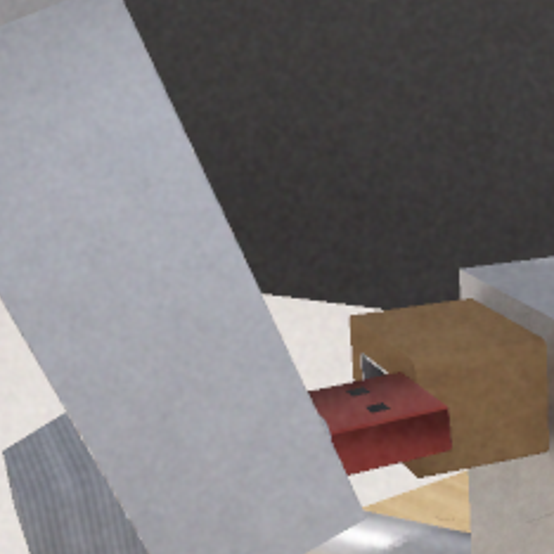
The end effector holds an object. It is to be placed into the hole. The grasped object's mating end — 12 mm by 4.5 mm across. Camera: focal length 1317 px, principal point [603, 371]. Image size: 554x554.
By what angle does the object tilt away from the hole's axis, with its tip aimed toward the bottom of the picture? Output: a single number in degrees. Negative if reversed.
-3

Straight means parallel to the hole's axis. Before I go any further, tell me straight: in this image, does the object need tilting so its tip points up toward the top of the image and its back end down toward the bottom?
No

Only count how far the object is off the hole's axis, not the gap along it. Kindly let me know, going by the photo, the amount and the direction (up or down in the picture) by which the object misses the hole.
Down, 2.3 mm

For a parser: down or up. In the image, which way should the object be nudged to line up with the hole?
up

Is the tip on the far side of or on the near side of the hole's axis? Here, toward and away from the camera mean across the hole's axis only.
Near side

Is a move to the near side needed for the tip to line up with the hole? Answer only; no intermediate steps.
No

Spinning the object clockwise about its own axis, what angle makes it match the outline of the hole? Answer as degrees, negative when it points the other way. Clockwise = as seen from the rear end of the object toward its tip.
0

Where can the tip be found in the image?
[426, 409]

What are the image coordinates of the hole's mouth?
[383, 393]

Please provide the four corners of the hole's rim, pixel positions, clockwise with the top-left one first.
[362, 354], [403, 387], [405, 434], [365, 399]

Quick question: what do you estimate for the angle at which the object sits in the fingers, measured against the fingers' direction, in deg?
73°

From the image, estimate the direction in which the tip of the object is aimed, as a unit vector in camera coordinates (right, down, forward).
[0.87, -0.20, 0.45]

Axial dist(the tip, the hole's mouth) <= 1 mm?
Yes

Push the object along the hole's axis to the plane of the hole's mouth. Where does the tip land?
[429, 408]

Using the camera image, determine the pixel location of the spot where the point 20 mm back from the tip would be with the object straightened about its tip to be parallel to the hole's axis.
[214, 447]

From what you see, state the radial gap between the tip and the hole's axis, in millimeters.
13.8 mm

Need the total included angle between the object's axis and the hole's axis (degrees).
3°
